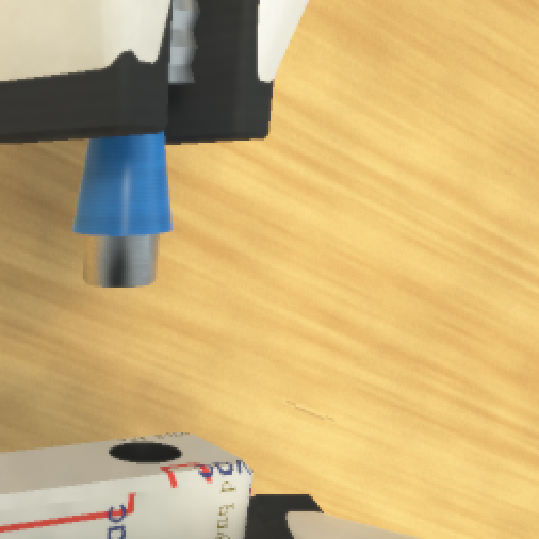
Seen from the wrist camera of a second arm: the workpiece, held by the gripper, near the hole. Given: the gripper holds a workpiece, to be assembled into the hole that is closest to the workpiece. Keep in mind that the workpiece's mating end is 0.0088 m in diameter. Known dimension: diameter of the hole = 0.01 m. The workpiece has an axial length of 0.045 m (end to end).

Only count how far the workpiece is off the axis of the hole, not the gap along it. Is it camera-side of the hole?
Yes.
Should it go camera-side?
No.
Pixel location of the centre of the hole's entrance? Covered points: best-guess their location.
(145, 452)
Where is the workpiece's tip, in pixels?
(119, 281)
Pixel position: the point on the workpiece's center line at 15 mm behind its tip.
(125, 143)
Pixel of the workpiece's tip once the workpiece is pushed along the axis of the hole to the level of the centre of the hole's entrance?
(112, 466)
